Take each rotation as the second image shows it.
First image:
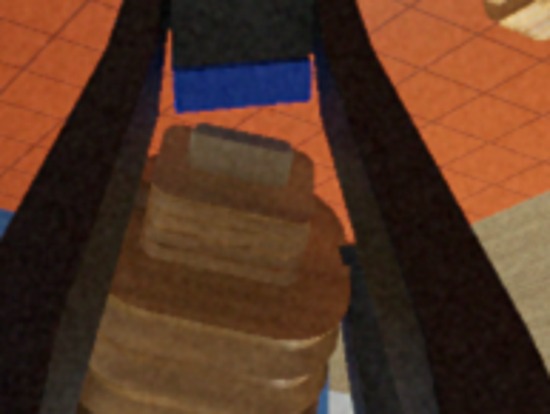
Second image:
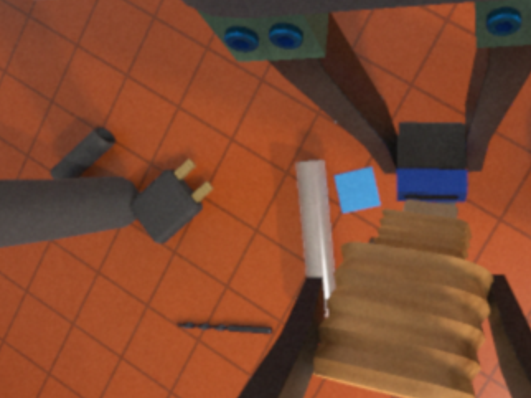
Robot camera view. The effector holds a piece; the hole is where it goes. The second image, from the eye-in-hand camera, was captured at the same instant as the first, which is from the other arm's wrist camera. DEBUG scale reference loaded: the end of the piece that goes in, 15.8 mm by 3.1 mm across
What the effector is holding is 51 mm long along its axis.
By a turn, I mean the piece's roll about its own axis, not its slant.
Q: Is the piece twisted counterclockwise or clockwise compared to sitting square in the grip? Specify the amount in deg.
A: 12° counterclockwise
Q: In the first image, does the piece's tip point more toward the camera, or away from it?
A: Toward
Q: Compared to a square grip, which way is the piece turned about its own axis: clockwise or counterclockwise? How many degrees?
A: 12° counterclockwise
